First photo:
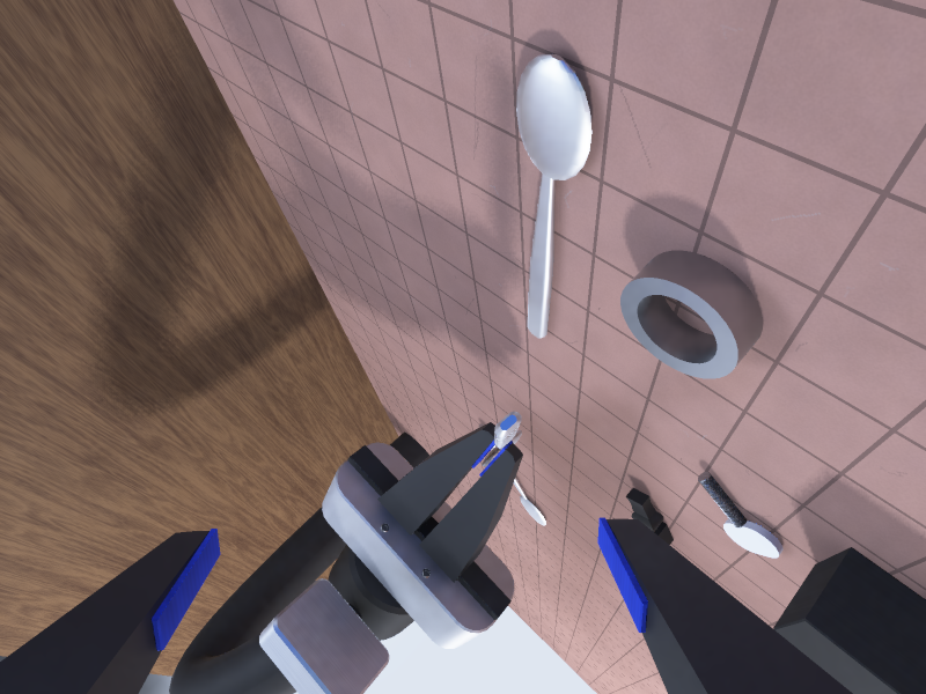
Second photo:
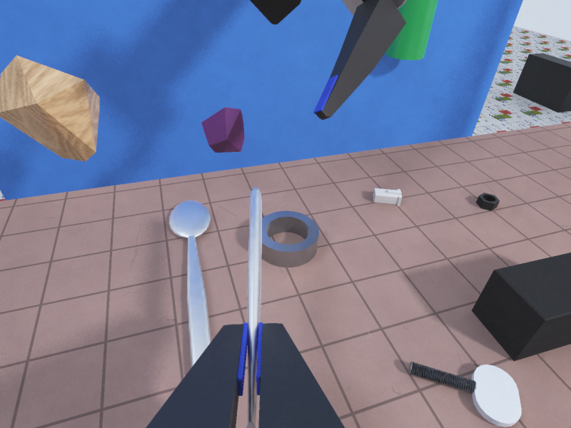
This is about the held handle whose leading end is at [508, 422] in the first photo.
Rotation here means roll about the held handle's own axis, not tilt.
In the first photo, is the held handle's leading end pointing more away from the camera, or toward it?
Toward
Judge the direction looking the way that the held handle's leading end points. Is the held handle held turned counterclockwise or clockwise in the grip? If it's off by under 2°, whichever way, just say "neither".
Counterclockwise
